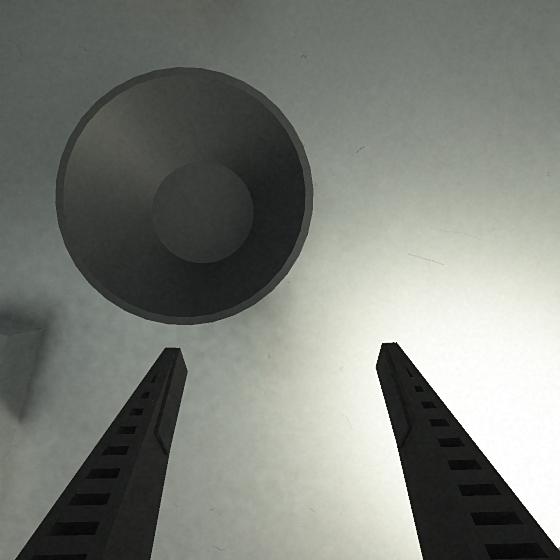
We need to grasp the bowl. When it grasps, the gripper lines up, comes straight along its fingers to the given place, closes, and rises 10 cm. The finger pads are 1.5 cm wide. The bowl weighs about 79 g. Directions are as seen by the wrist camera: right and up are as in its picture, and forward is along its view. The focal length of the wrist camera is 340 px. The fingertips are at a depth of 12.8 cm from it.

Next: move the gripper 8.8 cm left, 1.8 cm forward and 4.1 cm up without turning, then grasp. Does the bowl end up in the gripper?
No.

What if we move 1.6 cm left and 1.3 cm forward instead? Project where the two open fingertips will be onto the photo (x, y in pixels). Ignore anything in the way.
(153, 352) and (330, 348)

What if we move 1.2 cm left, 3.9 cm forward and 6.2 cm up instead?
(182, 213) and (331, 210)
